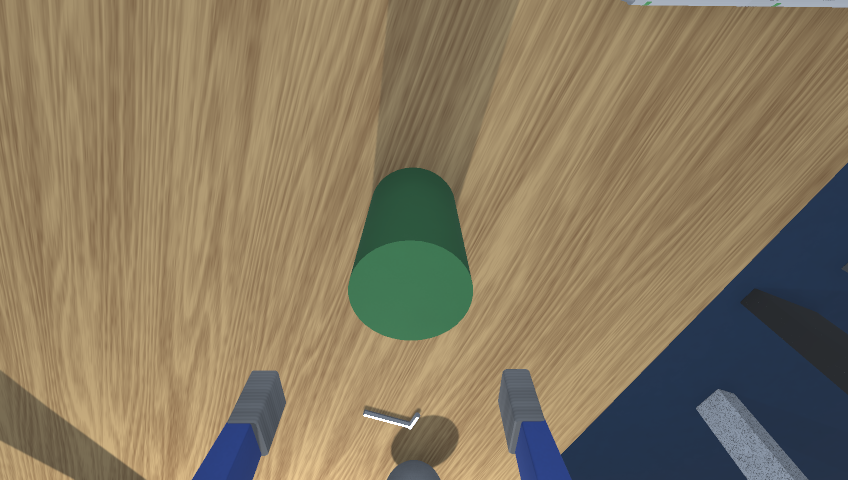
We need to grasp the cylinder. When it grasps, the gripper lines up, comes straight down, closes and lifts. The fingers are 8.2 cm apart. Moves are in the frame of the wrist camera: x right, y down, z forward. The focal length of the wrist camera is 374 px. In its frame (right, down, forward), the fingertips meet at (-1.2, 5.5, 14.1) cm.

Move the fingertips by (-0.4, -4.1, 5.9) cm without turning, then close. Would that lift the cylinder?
Yes.

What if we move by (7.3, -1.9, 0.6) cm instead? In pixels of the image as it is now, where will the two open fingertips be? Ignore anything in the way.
(475, 333) and (682, 332)

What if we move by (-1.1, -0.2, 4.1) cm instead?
(291, 350) and (459, 349)

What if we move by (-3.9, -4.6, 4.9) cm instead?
(242, 258) and (403, 258)

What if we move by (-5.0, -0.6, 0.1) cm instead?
(153, 368) and (369, 367)

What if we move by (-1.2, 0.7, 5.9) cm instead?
(301, 356) and (454, 355)

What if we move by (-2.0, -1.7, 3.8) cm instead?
(271, 319) and (442, 319)

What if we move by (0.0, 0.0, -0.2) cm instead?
(280, 389) and (500, 387)

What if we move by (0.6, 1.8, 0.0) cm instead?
(299, 434) and (516, 433)
